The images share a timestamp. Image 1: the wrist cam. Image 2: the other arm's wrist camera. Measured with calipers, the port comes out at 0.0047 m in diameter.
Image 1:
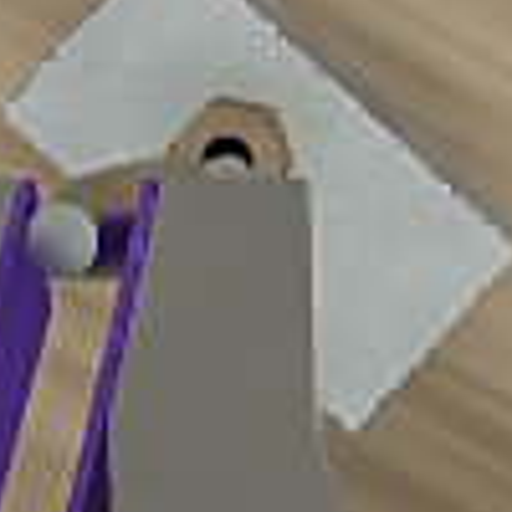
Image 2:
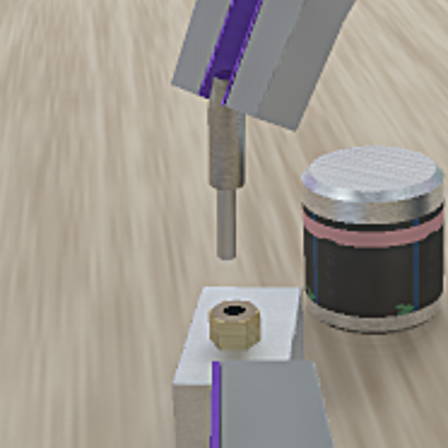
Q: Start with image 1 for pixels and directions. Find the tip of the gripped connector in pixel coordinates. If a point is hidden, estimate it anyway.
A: [231, 179]

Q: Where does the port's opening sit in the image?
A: [227, 161]

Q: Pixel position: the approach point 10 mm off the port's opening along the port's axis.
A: [212, 176]

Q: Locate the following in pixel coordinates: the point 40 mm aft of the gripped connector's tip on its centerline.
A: [68, 238]

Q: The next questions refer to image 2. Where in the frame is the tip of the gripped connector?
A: [226, 257]

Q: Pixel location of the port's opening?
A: [234, 310]

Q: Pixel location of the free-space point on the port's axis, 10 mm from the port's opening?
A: [231, 267]

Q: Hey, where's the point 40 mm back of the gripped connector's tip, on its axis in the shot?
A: [226, 81]

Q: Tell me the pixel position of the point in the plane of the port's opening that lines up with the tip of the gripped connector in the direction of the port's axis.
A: [229, 307]

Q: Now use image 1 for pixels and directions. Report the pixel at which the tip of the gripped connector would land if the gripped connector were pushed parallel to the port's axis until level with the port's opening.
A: [246, 161]

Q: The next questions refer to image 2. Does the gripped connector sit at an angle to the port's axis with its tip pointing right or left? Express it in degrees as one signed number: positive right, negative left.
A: -3

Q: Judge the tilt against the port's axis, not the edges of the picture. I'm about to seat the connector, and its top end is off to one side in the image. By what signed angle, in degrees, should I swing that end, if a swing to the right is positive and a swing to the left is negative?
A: -3°

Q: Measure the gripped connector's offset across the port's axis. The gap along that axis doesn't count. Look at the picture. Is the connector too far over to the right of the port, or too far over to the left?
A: left

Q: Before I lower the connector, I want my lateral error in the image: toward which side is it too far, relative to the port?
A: The left.

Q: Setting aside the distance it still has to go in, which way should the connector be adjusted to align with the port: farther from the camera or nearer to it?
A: Nearer

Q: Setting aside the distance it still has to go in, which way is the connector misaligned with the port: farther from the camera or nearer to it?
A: Farther

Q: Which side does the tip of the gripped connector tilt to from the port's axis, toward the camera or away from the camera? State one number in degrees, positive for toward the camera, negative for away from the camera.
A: -8
